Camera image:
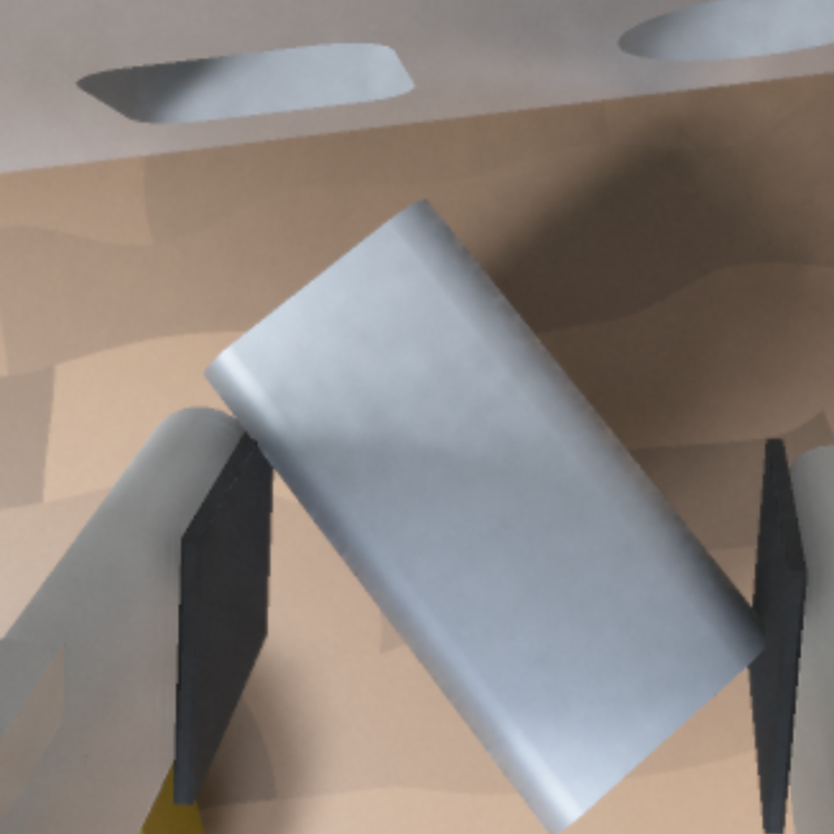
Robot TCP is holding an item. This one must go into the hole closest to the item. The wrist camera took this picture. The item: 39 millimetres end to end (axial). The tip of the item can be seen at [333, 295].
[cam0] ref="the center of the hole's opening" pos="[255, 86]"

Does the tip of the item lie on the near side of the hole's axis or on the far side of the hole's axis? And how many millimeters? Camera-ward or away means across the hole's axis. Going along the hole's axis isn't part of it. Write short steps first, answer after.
Tip at [333, 295], hole at [255, 86]
Gap along the axis ≈ 16.2 mm
Pushed straight in, it lands at [315, 86]
Its miss has a component of 5.0 px to the far side
Scale that way ≈ 2.63 px/mm
Offset = 5.0 / 2.63 = 1.9 mm
Final answer: Far side, 1.9 mm

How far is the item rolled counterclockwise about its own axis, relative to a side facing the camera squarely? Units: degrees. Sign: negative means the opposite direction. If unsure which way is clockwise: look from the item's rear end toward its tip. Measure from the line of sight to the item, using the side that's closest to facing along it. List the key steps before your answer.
Across its tip, its midline runs from [225, 380] to [437, 212]
Square to the camera, that would run from [224, 380] to [438, 214]
So it's rolled about 4° counterclockwise
Final answer: 4

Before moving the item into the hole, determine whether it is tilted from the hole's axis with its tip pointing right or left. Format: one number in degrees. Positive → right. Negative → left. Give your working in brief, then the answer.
Tip at [333, 295]
30 mm back along its center line: [582, 616]
If it were straight, that would be at [368, 714]
The difference has a component of 219.5 px right
At about 14.03 px/mm, that's 219.5 / 14.03 = 15.6 mm
Its rear end leans asin(15.6 / 30) = 31° that way, so its tip points left
Final answer: -31

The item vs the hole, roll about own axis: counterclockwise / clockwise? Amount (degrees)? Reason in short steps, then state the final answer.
Across its tip, its midline runs from [225, 380] to [437, 212]
Matched to the hole, that would run from [225, 380] to [437, 212]
So it's rolled about 0°
Final answer: 0°

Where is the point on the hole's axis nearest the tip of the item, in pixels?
[272, 300]
